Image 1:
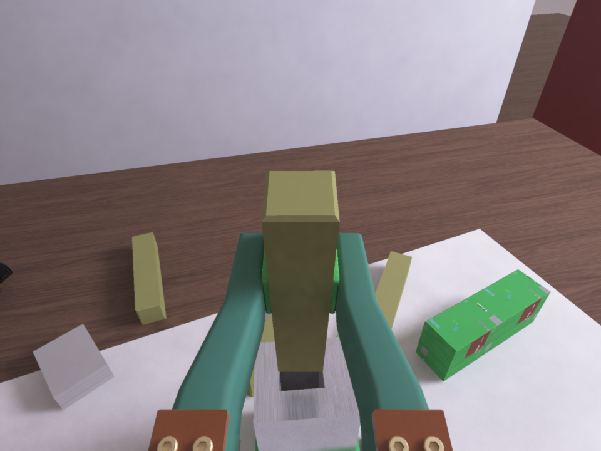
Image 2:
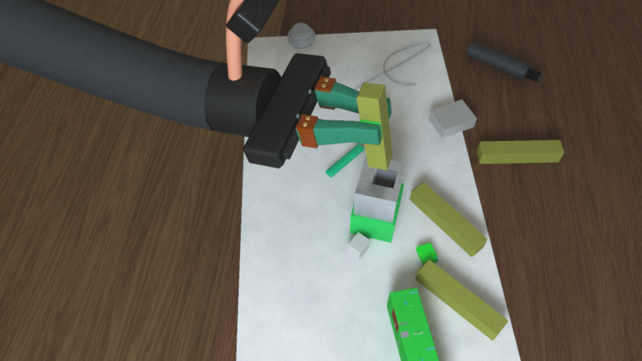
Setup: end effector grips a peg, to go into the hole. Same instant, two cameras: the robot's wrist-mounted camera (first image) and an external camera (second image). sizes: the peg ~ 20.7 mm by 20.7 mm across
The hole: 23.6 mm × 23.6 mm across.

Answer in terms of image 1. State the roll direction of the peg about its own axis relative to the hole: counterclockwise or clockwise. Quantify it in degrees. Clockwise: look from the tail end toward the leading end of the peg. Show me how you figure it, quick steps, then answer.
Across its leading end, its midline runs from (281, 351) to (319, 351)
Matched to the hole, that would run from (281, 352) to (319, 349)
So it's rolled about 4° clockwise
Answer: clockwise, 4°
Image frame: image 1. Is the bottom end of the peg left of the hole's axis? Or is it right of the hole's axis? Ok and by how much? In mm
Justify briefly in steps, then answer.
Leading end at (300, 351), hole at (300, 368)
Gap along the axis ≈ 26.9 mm
Pushed straight in, it lands at (301, 380)
Its miss has a component of 0.5 px right
Scale that way ≈ 1.88 px/mm
Offset = 0.5 / 1.88 = 0.3 mm
Answer: right, 0.3 mm
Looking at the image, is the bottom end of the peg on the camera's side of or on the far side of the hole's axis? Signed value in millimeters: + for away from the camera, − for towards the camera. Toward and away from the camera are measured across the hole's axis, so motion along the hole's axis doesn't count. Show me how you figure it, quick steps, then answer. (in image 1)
Image 1: leading end at (300, 351), hole at (300, 368)
Image 2: leading end at (380, 161), hole at (384, 177)
Let g be the gap along the axis, d the offset away from image 1's camera, and s the offset to the right in image 1
s ≈ 0.2 mm
In image 1 it looks 7.9 mm out along the axis: 0.51 g + 0.86 d = 7.9
In image 2 it looks 15.9 mm out along the axis: 0.57 g - 0.12 d - 0.81 s = 15.9
Solving: g = 26.8 mm, d = -6.7 mm
Answer: -6.7
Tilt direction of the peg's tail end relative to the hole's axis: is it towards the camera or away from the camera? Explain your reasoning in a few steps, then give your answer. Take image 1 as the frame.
Leading end at (300, 351)
50 mm back along its center line: (300, 295)
If it were straight, that would be at (298, 279)
The difference has a component of 15.4 px towards the camera
At about 1.91 px/mm, that's 15.4 / 1.91 = 8.1 mm
Its tail end leans asin(8.1 / 50) = 9° that way, so its leading end points away from the camera
Answer: towards
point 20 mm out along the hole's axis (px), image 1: (299, 347)
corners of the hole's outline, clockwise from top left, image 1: (277, 351), (319, 348), (324, 387), (279, 391)
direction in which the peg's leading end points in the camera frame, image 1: [0.00, 0.67, 0.74]
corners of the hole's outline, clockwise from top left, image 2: (376, 166), (397, 171), (393, 188), (372, 183)
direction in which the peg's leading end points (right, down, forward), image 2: [0.17, 0.59, 0.79]
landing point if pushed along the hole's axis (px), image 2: (378, 176)
